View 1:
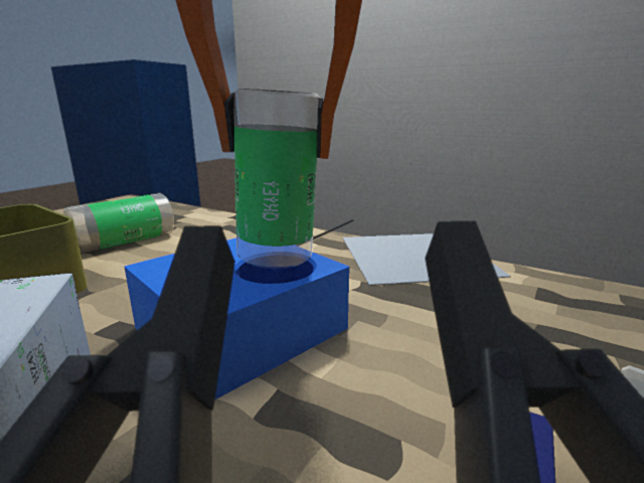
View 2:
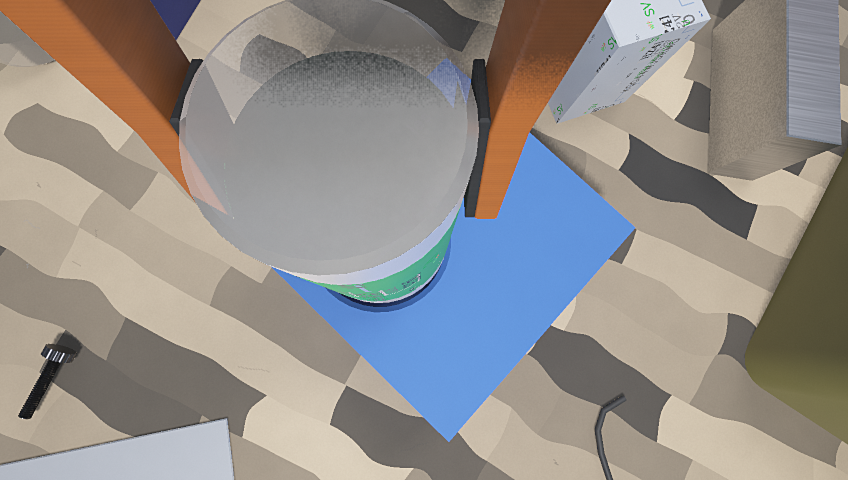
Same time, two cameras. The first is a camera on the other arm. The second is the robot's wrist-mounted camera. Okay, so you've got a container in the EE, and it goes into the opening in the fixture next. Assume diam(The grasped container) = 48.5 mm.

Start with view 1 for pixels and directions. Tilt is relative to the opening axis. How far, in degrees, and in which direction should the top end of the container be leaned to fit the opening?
3° to the left
